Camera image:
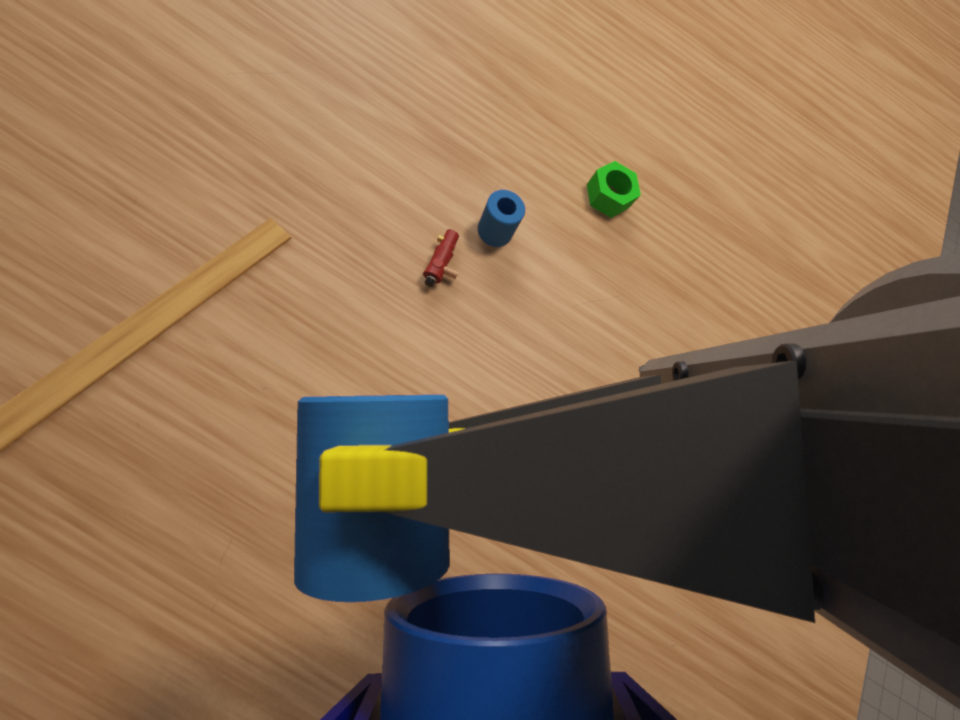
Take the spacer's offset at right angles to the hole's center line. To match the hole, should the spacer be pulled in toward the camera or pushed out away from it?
Pulled in
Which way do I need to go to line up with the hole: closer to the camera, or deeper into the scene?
Closer to the camera.
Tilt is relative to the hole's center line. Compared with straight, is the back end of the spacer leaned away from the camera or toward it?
Toward the camera
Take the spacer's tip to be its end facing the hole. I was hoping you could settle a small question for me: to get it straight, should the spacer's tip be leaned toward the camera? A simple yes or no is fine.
Yes
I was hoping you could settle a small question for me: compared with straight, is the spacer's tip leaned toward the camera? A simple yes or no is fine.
No
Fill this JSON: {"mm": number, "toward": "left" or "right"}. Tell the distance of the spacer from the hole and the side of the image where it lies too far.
{"mm": 19.7, "toward": "left"}
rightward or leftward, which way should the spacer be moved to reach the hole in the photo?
rightward
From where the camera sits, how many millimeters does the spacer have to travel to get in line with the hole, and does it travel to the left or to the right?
19.7 mm, to the right
